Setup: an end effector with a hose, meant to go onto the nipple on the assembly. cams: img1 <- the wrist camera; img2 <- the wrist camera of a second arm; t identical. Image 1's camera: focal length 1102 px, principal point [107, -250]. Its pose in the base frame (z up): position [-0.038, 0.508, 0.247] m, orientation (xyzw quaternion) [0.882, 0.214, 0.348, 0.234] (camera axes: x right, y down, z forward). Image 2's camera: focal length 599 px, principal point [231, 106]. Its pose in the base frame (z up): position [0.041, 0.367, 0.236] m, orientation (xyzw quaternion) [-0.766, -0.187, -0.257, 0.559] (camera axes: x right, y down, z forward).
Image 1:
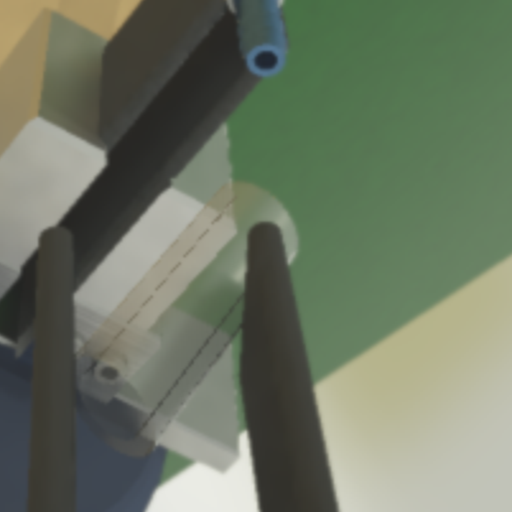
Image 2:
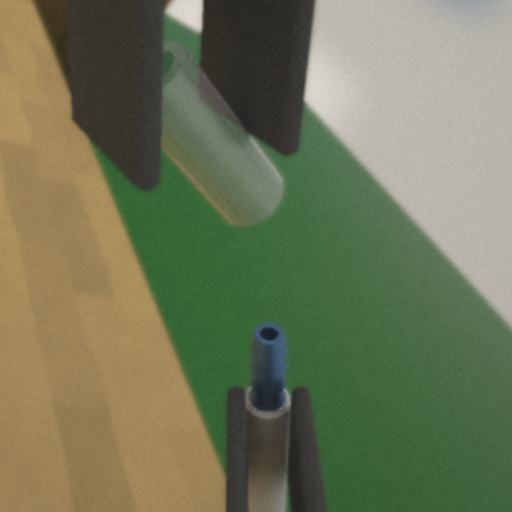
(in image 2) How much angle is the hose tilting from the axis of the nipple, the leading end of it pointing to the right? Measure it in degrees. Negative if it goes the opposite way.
28
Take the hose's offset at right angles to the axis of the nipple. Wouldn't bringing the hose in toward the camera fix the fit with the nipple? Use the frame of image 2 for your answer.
No
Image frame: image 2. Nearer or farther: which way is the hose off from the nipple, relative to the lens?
Nearer
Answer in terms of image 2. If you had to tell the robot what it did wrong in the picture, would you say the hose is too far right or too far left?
I'd say it's too far left.
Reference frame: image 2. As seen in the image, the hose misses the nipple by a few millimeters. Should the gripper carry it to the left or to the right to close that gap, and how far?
To the right, 3 mm
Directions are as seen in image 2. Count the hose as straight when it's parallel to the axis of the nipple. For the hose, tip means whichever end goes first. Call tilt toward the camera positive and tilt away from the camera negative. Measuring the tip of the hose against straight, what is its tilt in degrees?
-22°
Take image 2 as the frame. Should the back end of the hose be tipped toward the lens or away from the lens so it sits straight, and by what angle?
Away from the lens, 22°
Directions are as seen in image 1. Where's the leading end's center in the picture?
[256, 221]
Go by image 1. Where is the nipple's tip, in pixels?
[265, 60]
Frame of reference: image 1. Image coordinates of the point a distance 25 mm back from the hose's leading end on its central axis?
[120, 392]
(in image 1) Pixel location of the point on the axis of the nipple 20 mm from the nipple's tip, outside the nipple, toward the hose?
[284, 172]
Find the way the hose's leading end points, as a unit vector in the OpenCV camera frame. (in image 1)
[0.59, -0.29, 0.75]
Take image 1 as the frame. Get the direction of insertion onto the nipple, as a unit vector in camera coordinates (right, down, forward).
[0.03, -0.37, 0.93]
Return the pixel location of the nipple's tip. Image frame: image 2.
[269, 333]
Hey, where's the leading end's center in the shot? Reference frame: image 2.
[253, 198]
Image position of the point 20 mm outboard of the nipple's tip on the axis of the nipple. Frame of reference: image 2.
[272, 230]
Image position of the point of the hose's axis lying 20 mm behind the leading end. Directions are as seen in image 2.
[180, 108]
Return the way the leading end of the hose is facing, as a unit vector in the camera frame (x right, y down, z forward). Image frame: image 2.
[0.48, 0.65, 0.58]
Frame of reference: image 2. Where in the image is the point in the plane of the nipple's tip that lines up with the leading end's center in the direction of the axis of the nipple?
[251, 344]
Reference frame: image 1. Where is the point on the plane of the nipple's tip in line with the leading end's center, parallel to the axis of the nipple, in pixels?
[236, 62]
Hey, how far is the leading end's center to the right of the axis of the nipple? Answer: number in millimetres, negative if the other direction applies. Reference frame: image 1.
-4
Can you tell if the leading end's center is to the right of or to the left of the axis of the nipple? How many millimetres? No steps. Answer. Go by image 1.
left, 4 mm
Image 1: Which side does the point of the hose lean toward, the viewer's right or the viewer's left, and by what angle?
The viewer's right, 34°
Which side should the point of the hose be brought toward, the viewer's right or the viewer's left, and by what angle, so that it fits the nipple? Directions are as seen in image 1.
The viewer's left, 34°
